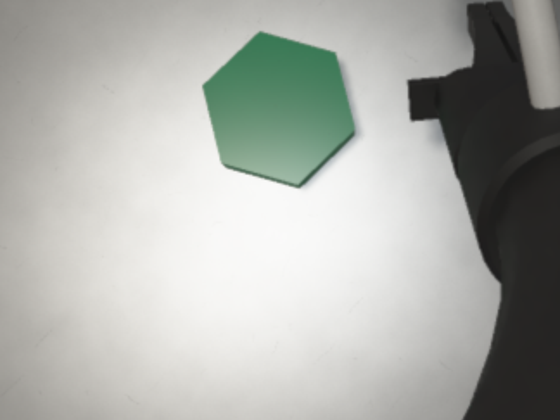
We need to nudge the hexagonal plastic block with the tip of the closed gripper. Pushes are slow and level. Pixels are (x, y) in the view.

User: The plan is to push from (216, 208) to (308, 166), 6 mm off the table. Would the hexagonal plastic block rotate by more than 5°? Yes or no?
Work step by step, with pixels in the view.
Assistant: In the view, it goes mostly right.
The center of mass is at (279, 111).
The push's line passes below the center of mass.
Pushing right, below the center of mass, turns it counterclockwise.
Answer: Yes
